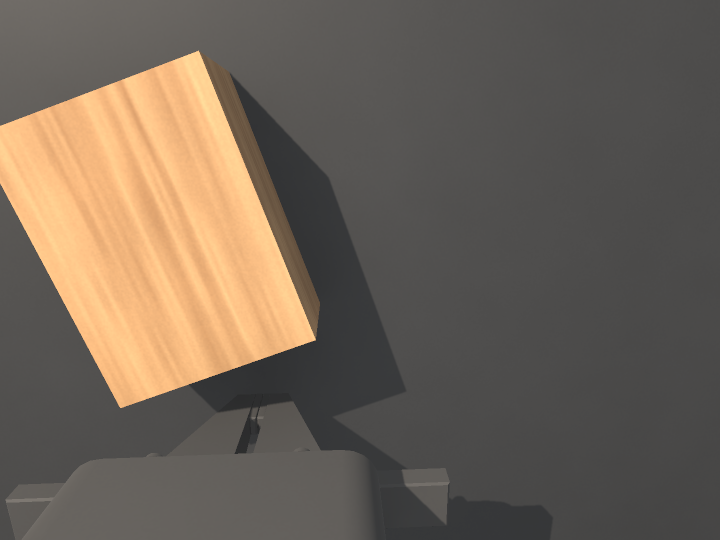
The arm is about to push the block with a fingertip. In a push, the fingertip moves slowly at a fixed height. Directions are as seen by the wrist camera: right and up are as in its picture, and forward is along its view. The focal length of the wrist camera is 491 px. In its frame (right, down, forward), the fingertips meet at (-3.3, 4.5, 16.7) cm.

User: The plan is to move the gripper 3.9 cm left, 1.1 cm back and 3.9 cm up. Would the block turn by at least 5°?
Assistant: Yes.
